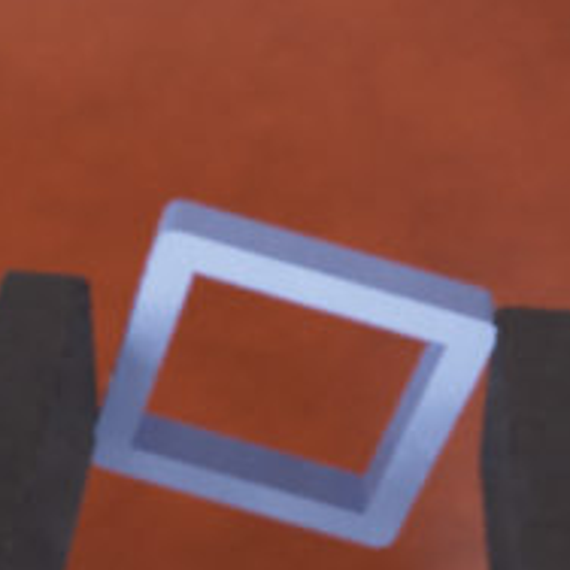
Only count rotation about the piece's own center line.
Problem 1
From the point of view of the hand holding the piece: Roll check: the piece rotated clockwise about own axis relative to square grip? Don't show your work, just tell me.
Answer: yes
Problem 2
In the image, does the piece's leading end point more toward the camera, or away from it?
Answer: away
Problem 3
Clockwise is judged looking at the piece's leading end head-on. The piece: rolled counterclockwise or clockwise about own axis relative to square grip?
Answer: counterclockwise
